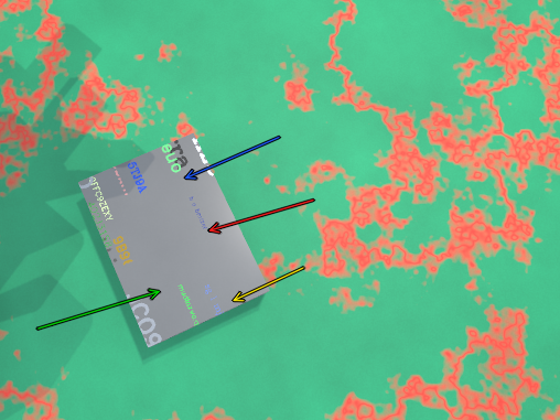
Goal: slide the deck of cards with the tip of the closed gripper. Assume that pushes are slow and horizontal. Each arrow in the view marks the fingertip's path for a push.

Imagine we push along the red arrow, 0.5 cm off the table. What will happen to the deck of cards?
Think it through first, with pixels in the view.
The push goes from (313, 200) to (209, 230).
In the view, it goes mostly left.
The center of mass is at (173, 239).
The push's line passes through the center of mass.
Pushing left, through the center of mass, slides it with almost no turn.
Answer: It slides along with almost no turn.
